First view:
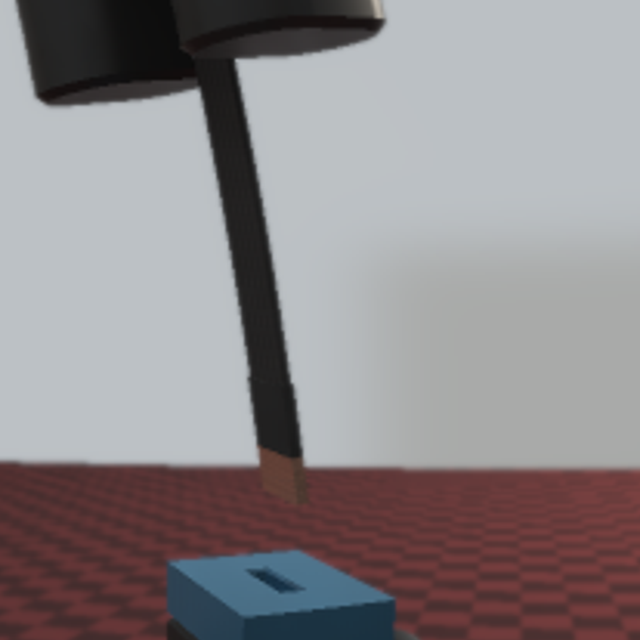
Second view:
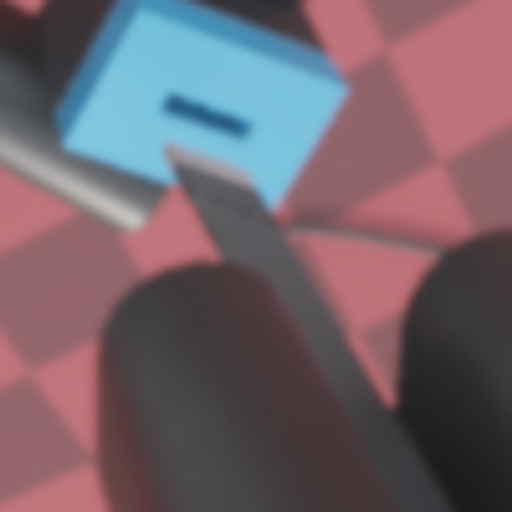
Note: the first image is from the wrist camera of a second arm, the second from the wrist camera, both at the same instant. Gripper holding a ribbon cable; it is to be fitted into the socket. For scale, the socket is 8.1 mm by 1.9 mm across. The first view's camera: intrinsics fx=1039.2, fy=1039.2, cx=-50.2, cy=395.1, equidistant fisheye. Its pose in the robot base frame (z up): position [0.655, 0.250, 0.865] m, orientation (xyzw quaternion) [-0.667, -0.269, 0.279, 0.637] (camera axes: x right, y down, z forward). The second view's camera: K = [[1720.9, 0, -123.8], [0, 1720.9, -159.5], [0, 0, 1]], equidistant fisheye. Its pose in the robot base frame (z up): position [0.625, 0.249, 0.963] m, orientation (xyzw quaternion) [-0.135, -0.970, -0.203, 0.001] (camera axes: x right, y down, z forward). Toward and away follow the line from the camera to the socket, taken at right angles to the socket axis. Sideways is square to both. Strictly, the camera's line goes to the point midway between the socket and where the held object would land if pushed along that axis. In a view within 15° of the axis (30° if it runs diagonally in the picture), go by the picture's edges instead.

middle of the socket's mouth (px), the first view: [274, 579]
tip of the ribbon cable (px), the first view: [285, 495]
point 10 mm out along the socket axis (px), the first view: [276, 467]
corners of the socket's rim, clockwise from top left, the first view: [247, 570], [266, 568], [302, 589], [282, 591]
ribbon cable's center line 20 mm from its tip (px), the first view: [251, 262]
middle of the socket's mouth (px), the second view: [207, 117]
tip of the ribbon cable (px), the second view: [204, 161]
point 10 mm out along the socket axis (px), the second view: [231, 184]
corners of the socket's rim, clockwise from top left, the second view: [170, 92], [254, 123], [243, 141], [159, 111]
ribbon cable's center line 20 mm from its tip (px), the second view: [269, 274]
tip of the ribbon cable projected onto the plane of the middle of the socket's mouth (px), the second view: [186, 109]
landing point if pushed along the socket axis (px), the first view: [283, 585]

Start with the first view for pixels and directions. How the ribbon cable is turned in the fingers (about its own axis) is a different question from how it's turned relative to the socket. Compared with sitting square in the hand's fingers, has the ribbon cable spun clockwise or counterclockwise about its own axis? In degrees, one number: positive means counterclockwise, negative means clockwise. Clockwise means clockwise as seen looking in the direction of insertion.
-25

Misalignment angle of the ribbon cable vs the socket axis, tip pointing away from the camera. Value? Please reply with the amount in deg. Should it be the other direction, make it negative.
+6

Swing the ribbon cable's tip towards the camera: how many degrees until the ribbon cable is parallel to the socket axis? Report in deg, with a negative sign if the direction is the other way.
+6

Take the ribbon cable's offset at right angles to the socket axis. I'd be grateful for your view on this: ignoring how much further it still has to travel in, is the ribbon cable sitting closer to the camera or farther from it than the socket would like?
closer

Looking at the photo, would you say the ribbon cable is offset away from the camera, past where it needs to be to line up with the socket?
No

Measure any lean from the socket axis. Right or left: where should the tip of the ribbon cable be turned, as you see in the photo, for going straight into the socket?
left

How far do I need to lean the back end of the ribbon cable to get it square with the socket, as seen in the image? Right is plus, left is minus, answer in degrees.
8°

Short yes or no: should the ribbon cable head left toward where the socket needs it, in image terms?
Yes

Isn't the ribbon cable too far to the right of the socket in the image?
Yes

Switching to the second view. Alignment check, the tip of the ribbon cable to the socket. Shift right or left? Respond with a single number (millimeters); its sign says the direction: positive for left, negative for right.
-1.4

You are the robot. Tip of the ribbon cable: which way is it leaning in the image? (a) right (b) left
b

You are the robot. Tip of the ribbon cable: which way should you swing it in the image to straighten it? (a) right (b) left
a
